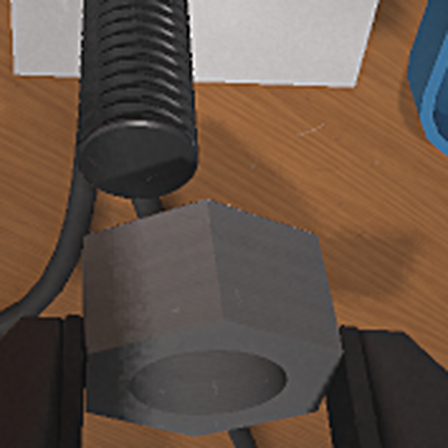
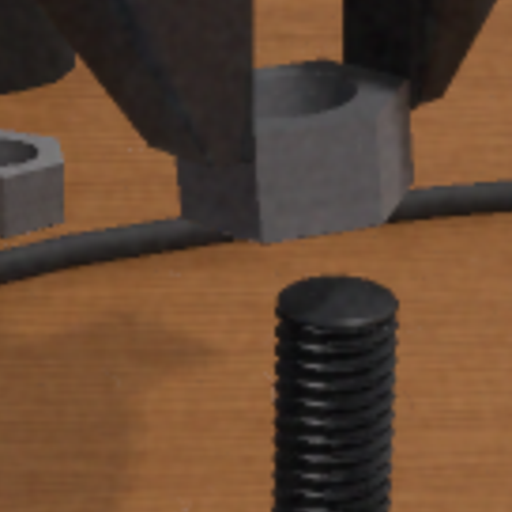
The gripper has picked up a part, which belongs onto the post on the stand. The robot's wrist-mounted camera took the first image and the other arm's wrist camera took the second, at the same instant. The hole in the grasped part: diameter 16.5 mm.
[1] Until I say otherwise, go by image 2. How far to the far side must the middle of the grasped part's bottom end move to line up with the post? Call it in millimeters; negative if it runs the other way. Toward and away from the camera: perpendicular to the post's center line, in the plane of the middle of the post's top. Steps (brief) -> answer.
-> Image 2: leading end at (299, 201), post at (337, 297)
Image 1: leading end at (193, 267), post at (137, 163)
Let g be the gap along the axis, d the offset away from image 2's camera, and s the offset to the right in image 2
s ≈ -5.1 mm
In image 2 it looks 11.6 mm out along the axis: 0.92 g + 0.39 d = 11.6
In image 1 it looks 6.3 mm across the axis (right is positive): -0.73 d - 0.68 s = 6.3
Solving: g = 14.3 mm, d = -3.9 mm
Final answer: 3.9
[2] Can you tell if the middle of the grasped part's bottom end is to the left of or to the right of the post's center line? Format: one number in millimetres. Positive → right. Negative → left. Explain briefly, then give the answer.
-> Leading end at (299, 201), post at (337, 297)
Gap along the axis ≈ 14.3 mm
Pushed straight on, it lands at (297, 308)
Its miss has a component of 40.2 px left
Scale that way ≈ 7.93 px/mm
Offset = 40.2 / 7.93 = 5.1 mm
Final answer: -5.1
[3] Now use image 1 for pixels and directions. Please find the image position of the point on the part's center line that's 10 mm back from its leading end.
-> (203, 351)
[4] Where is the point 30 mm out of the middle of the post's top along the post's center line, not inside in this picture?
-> (139, 391)
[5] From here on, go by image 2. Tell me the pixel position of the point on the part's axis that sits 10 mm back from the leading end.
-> (292, 124)
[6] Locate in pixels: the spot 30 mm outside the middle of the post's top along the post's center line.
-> (343, 70)
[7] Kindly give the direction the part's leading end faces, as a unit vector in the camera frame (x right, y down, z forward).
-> [0.07, 0.92, 0.39]
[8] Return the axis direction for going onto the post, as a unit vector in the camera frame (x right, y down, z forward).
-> [-0.03, 0.91, 0.41]
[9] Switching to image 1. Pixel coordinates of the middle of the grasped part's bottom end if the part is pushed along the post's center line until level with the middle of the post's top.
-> (187, 169)
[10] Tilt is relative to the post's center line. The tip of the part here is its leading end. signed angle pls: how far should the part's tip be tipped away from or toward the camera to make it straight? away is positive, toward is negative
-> +5°
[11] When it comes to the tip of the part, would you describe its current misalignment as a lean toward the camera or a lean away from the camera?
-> Toward
